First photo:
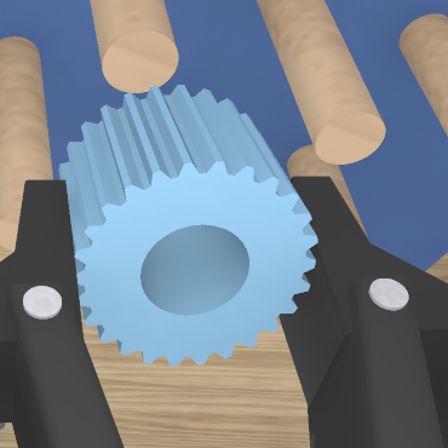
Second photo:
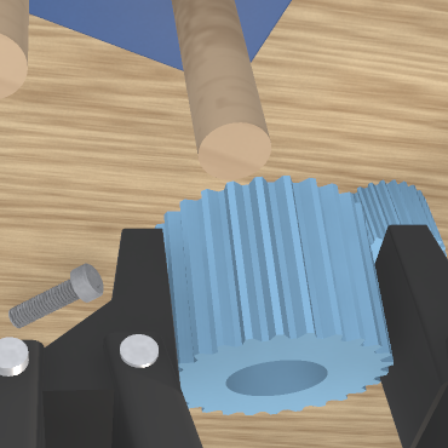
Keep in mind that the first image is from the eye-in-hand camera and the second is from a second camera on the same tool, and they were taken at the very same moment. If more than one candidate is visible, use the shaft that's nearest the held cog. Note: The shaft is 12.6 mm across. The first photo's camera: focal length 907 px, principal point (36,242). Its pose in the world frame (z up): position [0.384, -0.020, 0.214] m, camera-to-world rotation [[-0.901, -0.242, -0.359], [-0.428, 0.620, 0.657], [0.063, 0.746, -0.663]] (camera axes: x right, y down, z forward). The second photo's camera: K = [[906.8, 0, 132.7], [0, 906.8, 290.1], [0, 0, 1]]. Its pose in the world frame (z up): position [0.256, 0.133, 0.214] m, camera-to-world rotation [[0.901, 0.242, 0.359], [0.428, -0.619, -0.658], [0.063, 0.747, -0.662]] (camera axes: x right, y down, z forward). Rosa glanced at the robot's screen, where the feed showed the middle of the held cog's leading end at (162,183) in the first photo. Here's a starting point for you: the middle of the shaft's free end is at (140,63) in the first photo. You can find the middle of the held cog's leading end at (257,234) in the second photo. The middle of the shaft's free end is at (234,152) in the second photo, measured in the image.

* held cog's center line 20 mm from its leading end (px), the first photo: (189,257)
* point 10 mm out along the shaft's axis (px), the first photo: (149,102)
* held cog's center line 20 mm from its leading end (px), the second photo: (273,357)
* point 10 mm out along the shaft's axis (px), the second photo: (243,191)
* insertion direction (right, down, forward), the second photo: [-0.06, -0.75, 0.66]
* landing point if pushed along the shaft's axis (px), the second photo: (235,133)
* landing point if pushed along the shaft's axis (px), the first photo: (139,82)
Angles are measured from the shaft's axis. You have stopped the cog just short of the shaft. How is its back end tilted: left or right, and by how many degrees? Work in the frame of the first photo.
Right, 4°
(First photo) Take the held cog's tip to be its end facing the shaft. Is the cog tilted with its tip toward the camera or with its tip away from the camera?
It's tilted 15° with its tip away from the camera.
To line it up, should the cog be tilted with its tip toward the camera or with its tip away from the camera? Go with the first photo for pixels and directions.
Tilt it 15° with its tip toward the camera.
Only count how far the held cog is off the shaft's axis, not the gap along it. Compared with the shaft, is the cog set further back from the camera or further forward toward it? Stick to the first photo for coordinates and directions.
Further back
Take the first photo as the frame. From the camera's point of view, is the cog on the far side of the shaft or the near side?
The far side
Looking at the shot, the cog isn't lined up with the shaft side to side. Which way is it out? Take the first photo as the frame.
Left
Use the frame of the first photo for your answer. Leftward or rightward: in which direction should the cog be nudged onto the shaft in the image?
Rightward
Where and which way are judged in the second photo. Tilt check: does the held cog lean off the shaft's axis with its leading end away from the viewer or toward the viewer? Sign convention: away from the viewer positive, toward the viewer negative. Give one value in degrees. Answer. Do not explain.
-15
